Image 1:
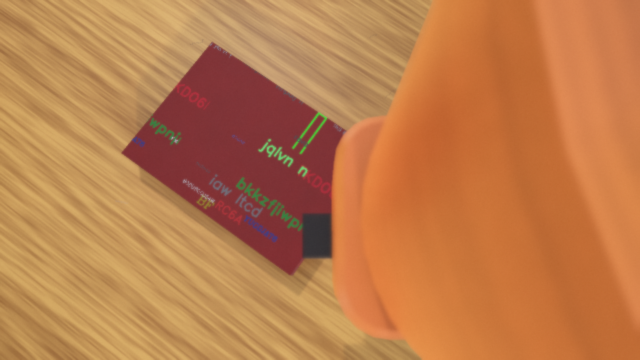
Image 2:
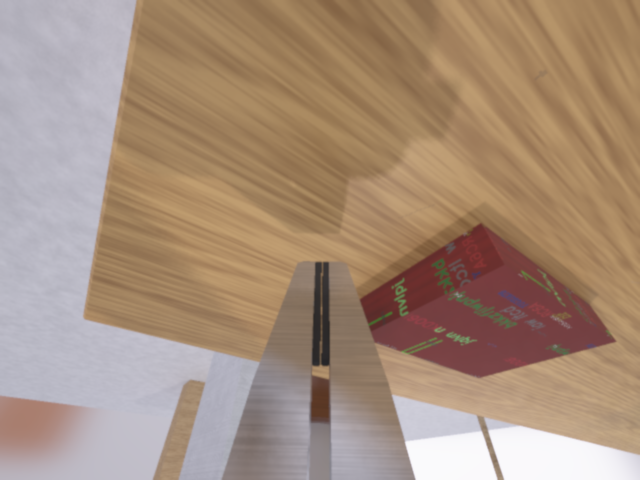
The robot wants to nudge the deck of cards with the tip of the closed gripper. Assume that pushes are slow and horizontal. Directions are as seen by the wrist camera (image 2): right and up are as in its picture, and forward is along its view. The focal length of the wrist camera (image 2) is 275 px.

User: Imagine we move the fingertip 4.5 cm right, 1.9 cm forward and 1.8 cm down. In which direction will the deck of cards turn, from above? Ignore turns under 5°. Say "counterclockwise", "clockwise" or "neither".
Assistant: neither
